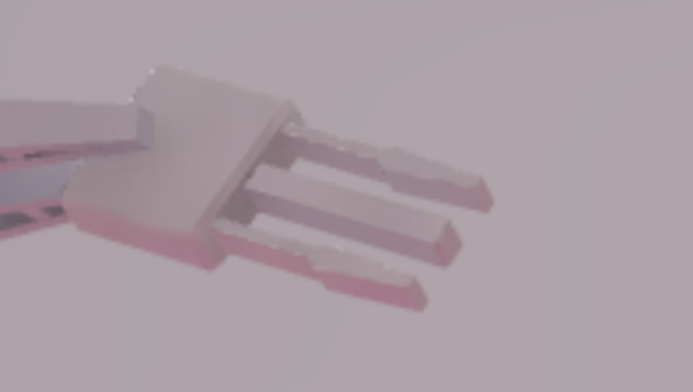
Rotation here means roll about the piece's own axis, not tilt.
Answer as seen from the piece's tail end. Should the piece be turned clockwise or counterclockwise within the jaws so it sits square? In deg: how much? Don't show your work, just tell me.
18° clockwise
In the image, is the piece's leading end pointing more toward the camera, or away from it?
toward
